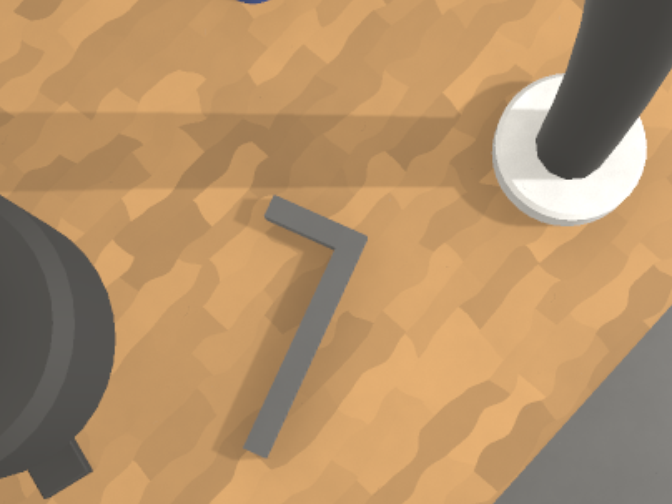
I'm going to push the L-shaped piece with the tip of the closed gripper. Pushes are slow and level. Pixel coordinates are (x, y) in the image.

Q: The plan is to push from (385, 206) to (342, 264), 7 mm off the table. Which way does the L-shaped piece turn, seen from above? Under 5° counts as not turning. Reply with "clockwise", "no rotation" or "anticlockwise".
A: no rotation
